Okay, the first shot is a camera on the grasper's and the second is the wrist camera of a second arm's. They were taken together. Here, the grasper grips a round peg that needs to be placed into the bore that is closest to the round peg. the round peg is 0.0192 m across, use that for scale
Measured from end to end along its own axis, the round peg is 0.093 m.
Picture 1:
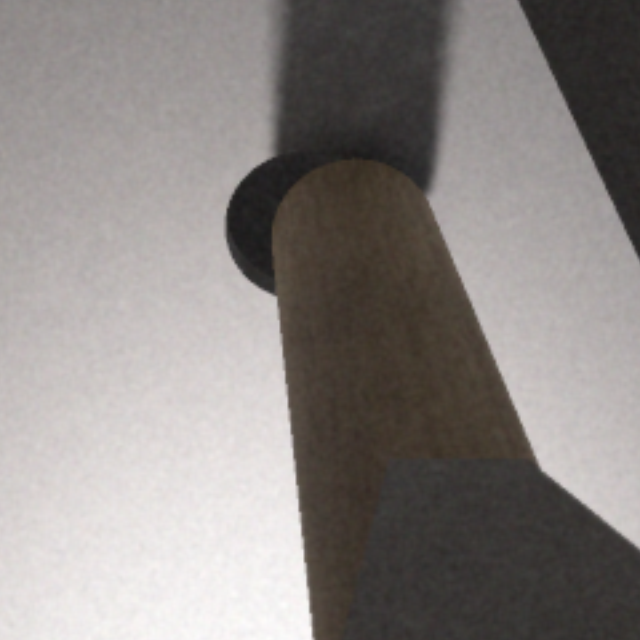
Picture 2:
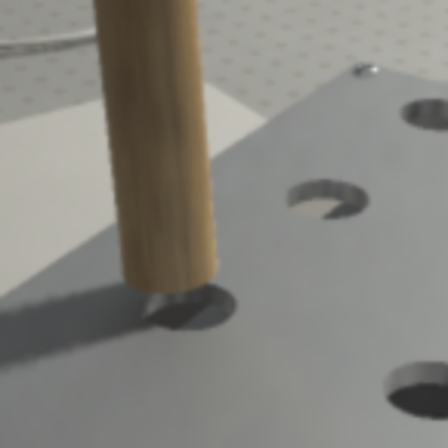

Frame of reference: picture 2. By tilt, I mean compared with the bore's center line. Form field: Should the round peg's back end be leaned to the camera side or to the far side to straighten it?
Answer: The back end should be leaned 1.5° to the camera side.
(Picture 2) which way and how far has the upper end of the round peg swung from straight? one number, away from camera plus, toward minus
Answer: +1.5°
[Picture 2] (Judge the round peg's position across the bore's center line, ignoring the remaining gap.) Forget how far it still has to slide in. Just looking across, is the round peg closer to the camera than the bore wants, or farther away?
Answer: farther away
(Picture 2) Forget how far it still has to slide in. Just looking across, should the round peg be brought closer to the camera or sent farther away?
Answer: closer
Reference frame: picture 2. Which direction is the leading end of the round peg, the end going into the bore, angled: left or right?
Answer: right
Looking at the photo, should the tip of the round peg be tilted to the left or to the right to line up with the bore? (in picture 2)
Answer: To the left.
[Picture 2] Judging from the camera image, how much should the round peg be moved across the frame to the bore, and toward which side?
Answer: 3.5 mm toward the right
